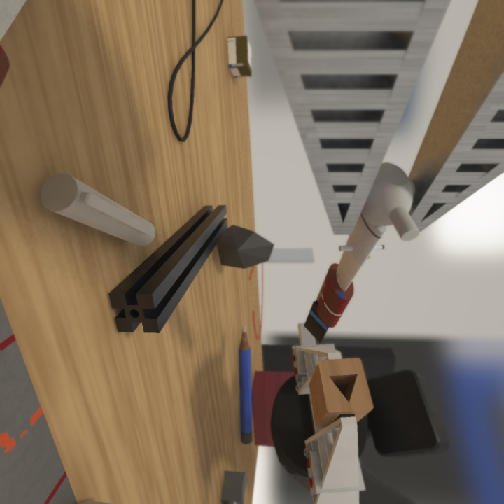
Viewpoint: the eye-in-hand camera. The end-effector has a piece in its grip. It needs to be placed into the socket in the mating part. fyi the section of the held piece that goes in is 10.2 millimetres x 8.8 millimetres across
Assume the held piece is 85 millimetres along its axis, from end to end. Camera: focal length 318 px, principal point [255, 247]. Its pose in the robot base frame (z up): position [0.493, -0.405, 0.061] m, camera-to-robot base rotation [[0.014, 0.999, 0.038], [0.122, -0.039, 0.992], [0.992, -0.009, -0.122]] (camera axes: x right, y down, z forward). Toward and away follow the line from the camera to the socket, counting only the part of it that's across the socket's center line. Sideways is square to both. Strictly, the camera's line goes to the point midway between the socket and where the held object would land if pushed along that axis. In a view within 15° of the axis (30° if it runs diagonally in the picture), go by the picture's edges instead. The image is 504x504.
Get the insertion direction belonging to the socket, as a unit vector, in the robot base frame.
[0.66, 0.74, -0.10]
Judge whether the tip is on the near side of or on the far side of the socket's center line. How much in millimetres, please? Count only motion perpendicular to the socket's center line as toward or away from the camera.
far side, 9.3 mm
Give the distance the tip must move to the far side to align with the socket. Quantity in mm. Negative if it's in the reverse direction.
-9.3
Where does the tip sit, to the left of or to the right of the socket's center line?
left
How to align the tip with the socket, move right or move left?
right
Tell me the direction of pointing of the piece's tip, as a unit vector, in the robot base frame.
[0.66, 0.74, -0.16]
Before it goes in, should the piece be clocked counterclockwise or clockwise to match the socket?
clockwise
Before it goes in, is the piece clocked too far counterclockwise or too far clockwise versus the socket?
counterclockwise
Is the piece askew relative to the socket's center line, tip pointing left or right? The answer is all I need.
left
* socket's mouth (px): [344, 383]
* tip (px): [316, 331]
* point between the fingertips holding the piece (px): [372, 225]
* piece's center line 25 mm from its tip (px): [330, 302]
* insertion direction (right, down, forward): [0.00, 0.63, 0.78]
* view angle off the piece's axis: 28.0°
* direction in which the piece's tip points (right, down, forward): [-0.06, 0.63, 0.77]
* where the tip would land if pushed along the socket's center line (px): [312, 342]
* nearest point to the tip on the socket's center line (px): [351, 374]
